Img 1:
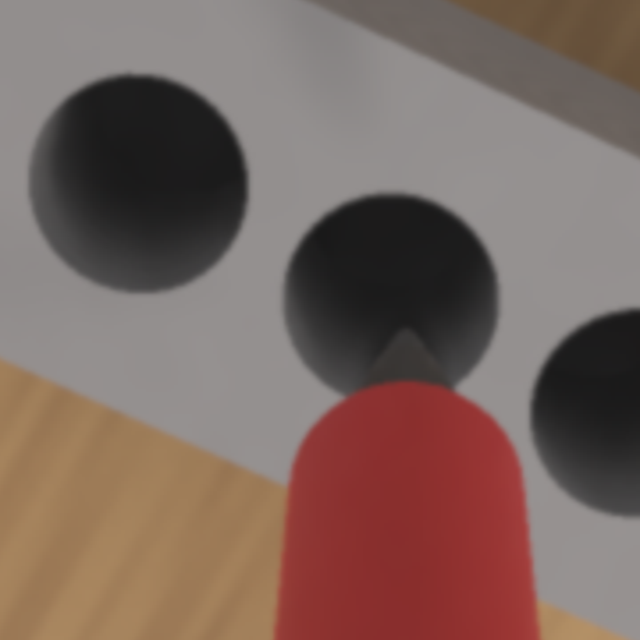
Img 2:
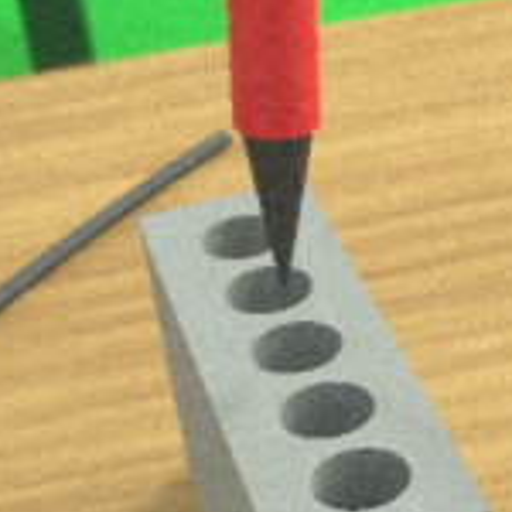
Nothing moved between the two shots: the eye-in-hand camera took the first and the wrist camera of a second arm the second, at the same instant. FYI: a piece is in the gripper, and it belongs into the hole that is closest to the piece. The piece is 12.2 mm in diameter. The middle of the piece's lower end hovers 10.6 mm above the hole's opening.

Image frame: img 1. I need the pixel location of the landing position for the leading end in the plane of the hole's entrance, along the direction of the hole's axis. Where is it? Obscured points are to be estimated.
(405, 305)
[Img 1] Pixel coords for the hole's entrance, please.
(391, 301)
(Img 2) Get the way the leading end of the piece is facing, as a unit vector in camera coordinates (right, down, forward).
[-0.01, 0.87, 0.50]
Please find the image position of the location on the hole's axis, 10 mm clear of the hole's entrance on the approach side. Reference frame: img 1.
(390, 332)
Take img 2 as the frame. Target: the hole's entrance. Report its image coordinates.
(296, 347)
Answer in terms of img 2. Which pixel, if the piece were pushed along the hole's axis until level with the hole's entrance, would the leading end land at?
(293, 343)
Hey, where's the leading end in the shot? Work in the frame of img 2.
(284, 283)
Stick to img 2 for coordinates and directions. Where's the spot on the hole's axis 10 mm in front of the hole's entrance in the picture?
(287, 289)
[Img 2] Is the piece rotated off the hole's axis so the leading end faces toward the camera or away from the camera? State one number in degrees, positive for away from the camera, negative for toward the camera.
-4
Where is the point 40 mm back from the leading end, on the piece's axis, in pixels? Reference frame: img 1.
(407, 611)
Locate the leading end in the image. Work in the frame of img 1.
(405, 339)
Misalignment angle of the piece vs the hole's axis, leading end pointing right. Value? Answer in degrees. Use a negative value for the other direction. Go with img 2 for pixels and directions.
-6
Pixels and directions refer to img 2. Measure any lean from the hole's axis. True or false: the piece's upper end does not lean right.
false
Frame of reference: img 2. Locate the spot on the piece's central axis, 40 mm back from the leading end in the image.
(272, 19)
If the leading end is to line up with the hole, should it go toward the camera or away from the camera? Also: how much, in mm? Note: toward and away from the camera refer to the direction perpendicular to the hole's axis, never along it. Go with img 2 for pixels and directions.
toward, 0.9 mm
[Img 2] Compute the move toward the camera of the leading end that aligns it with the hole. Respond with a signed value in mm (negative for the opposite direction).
0.9
